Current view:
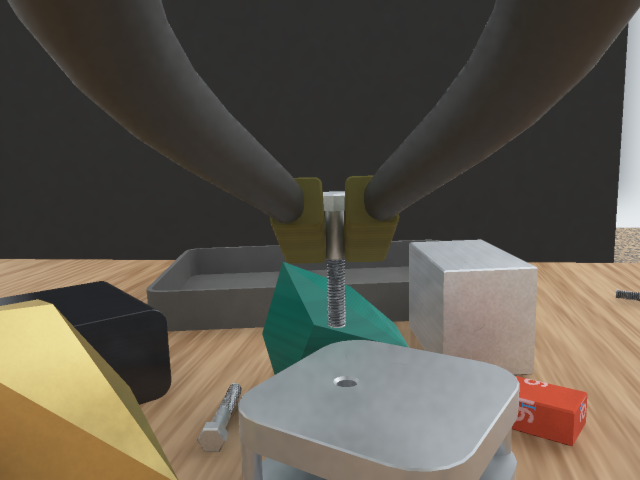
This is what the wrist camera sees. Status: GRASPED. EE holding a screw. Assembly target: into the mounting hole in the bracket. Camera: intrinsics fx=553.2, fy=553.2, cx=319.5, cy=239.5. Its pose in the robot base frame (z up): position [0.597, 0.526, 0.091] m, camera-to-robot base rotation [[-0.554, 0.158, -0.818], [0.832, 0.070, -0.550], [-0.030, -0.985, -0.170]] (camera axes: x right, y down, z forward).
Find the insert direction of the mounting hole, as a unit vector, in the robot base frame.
[0.00, 0.00, -1.00]
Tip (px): (336, 325)
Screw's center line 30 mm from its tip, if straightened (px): (334, 214)
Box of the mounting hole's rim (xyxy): [336, 377, 356, 385]
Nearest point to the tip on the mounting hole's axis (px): (345, 334)
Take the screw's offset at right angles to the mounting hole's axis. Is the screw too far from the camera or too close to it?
Too far from the camera, by 7.6 mm.
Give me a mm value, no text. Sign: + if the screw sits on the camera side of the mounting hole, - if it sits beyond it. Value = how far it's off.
-7.6
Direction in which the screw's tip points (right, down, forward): [0.03, 0.98, 0.17]
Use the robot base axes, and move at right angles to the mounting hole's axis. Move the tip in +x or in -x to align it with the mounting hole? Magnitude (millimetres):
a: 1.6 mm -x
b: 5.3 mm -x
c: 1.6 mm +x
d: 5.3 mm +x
d
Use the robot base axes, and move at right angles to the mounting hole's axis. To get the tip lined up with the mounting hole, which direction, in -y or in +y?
+y
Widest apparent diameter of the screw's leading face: 18 px
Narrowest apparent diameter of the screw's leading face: 6 px
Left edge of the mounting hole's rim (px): (336, 381)
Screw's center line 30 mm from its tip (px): (334, 214)
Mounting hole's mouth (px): (346, 381)
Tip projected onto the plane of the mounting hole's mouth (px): (338, 369)
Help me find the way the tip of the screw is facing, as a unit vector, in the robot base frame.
[0.00, 0.00, -1.00]
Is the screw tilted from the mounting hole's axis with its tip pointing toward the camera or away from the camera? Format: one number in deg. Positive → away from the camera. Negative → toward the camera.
0
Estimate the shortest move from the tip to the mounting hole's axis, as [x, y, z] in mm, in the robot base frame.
[5.3, 5.8, 0.0]
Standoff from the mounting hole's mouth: 12.7 mm
